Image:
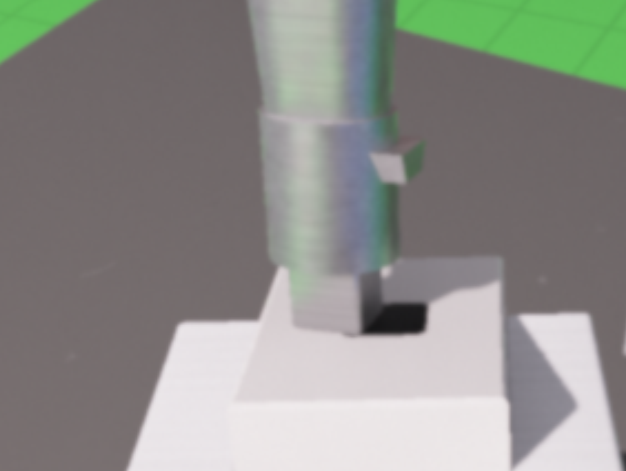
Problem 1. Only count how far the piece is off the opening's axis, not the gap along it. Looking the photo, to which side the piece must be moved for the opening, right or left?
Right
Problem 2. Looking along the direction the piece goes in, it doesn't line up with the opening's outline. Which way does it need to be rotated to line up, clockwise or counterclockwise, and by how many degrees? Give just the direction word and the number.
counterclockwise 16
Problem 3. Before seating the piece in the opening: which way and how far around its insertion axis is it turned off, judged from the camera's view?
clockwise 16°
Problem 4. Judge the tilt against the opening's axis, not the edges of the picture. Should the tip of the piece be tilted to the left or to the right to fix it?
The tip should be tilted to the right.
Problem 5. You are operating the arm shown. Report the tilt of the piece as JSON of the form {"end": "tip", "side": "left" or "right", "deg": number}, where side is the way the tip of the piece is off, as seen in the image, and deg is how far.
{"end": "tip", "side": "left", "deg": 2}
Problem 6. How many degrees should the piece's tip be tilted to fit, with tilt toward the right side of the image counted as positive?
2°
